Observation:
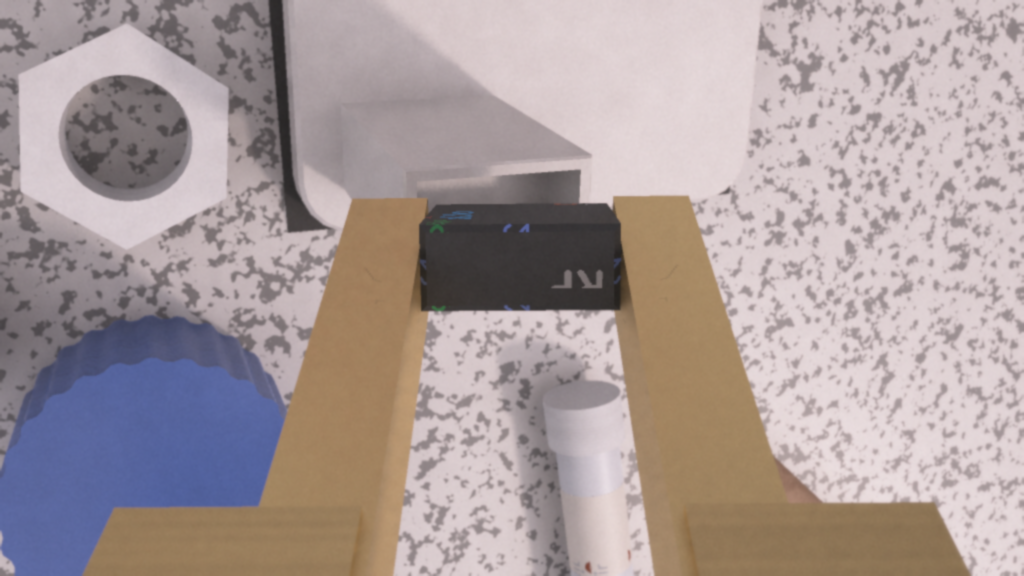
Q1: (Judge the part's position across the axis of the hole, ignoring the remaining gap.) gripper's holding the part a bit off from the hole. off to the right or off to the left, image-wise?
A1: to the left
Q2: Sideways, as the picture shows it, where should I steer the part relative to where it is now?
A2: Further right
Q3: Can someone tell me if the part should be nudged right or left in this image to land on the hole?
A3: It should be nudged right.
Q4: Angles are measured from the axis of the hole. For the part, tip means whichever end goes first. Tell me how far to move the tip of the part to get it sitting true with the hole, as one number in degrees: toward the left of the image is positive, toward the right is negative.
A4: 20°
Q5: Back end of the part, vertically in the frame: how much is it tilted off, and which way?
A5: 12°, up
